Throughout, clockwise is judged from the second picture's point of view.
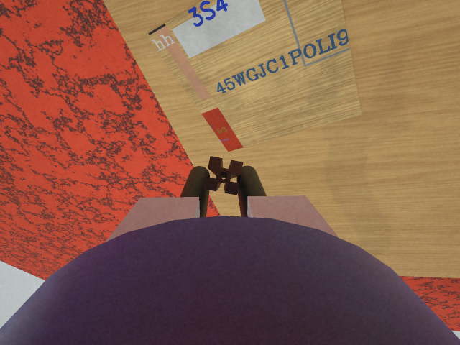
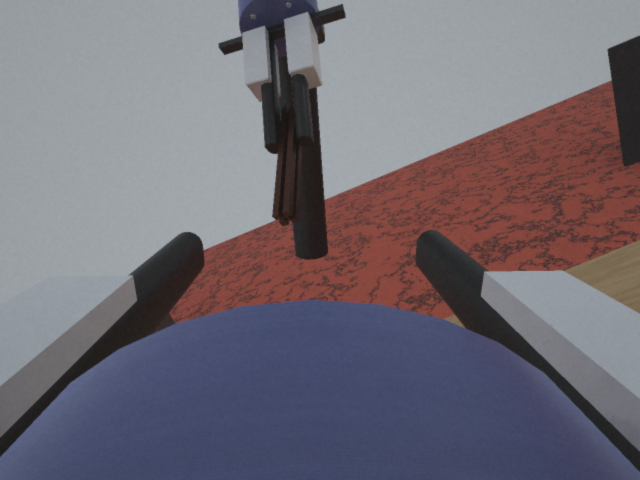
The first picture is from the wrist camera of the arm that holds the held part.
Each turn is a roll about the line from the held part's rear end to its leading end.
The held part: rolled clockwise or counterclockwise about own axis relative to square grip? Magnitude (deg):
counterclockwise, 11°

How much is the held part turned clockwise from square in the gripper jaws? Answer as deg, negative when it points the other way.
-11

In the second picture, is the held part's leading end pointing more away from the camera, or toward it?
toward
